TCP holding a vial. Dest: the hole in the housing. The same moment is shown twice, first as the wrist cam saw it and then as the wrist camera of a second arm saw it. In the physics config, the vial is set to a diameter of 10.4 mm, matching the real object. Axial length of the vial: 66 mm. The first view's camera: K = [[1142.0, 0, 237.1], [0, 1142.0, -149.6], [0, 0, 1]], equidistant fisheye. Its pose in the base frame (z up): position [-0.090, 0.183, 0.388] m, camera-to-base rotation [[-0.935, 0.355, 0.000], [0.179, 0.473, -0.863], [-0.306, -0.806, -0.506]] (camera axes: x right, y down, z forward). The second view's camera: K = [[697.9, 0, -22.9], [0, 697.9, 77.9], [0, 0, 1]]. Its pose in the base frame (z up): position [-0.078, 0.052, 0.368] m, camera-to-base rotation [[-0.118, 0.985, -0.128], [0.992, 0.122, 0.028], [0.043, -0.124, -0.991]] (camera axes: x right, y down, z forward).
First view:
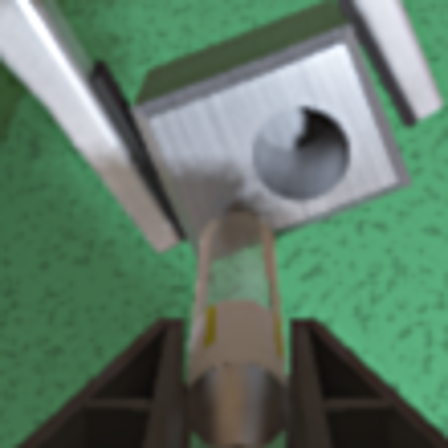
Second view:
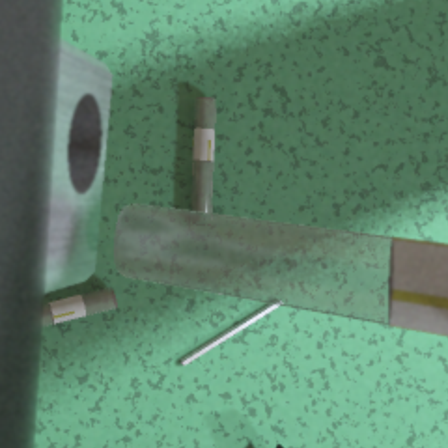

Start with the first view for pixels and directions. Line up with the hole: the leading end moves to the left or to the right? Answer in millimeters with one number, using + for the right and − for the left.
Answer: 10.0

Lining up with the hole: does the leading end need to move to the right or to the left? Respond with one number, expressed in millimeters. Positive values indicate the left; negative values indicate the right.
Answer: -10.0

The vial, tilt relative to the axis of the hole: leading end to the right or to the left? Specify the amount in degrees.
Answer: 0°

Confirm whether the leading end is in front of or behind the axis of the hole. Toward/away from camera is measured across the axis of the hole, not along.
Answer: Behind

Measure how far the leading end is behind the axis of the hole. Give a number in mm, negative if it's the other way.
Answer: 11.1

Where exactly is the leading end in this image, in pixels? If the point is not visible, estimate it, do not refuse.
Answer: [237, 244]

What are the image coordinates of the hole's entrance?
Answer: [301, 154]

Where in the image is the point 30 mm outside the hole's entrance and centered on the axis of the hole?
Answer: [315, 221]

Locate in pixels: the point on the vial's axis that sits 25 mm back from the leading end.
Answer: [237, 313]

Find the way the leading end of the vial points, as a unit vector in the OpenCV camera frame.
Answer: [0.00, 0.00, 1.00]

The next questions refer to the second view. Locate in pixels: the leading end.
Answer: [123, 238]

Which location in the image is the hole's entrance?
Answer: [85, 143]

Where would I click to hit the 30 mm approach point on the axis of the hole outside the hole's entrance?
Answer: [328, 166]

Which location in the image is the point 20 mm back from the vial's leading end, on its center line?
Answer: [274, 262]

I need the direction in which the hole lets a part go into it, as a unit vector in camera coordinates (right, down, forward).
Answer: [-0.88, -0.04, 0.48]

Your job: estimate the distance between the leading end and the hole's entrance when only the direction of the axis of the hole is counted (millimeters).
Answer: 4.2 mm

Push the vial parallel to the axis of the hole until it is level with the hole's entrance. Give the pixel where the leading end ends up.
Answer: [95, 234]

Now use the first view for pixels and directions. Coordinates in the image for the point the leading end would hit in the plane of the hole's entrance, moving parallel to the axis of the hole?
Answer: [237, 234]
